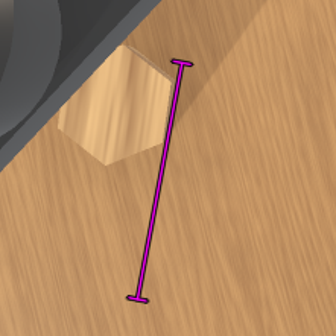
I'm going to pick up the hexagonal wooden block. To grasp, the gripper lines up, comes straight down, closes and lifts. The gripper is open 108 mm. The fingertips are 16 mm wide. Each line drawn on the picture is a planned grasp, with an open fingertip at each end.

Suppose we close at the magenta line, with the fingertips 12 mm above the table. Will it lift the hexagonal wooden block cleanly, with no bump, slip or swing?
No.
